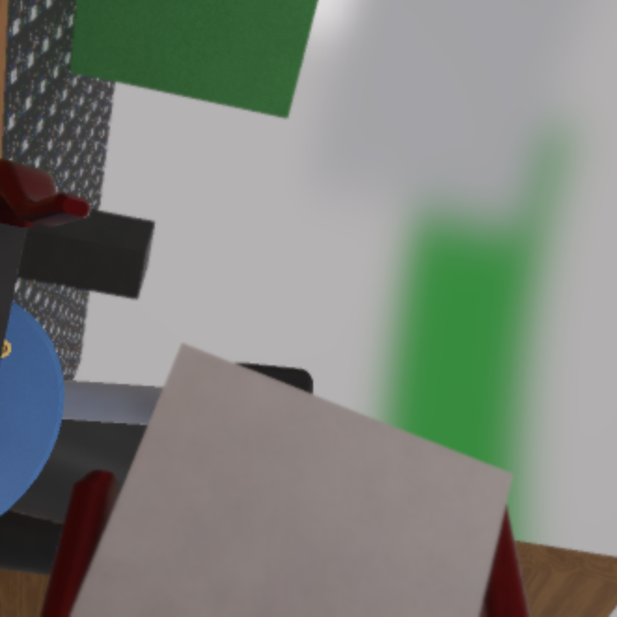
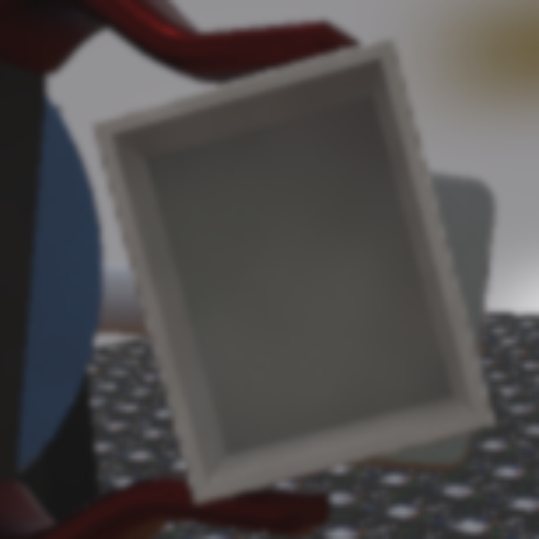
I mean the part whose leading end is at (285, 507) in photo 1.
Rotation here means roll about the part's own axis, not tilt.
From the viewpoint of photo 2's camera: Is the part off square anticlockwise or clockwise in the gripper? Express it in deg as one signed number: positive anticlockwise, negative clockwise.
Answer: 19
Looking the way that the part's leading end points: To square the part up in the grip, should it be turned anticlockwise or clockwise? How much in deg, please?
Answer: Anticlockwise, 19°
